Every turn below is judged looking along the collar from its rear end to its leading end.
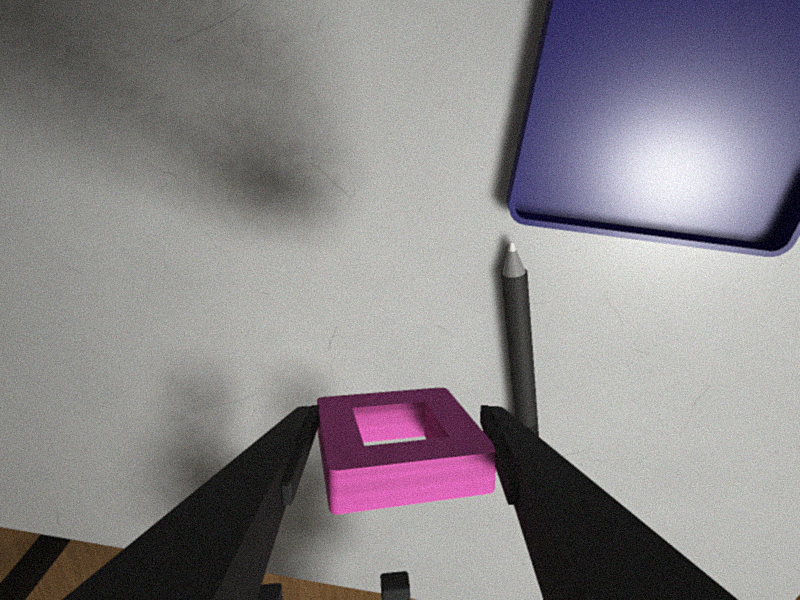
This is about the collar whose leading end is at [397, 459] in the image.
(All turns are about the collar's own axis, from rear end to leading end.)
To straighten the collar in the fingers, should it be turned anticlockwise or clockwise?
clockwise
